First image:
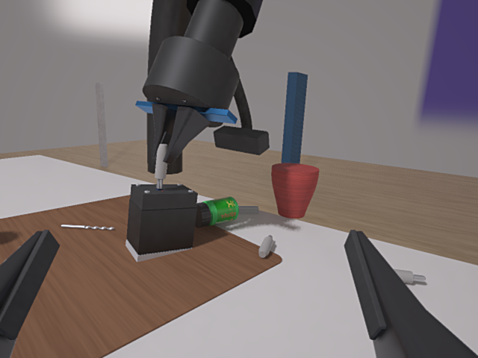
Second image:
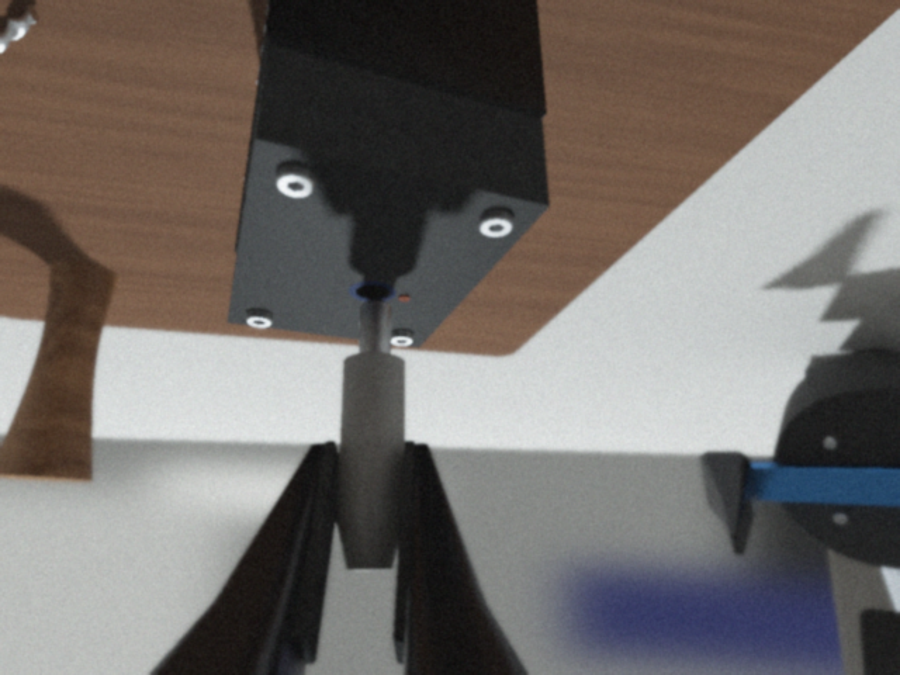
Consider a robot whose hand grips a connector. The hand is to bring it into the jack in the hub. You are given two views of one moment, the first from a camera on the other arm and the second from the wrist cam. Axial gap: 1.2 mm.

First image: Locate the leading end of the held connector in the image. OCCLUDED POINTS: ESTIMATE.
(159, 188)

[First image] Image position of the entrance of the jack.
(160, 189)

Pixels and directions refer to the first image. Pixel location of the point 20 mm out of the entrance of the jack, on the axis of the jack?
(162, 169)

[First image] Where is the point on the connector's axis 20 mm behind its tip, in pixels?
(161, 168)

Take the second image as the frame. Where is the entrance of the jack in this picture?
(372, 292)

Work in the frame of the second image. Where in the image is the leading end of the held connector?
(376, 303)

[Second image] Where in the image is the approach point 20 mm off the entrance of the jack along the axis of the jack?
(367, 404)

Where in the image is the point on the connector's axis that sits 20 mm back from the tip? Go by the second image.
(373, 415)

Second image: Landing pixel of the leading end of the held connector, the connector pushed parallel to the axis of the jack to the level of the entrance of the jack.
(376, 297)

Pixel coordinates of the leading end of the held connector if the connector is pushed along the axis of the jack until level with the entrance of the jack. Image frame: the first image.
(159, 190)

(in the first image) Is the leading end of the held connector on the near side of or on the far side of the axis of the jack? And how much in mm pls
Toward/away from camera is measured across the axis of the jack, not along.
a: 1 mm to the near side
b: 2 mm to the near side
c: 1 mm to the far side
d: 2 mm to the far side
b

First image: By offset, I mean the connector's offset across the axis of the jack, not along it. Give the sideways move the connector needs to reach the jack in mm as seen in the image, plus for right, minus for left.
+1 mm

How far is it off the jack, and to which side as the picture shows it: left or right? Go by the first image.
1 mm to the left
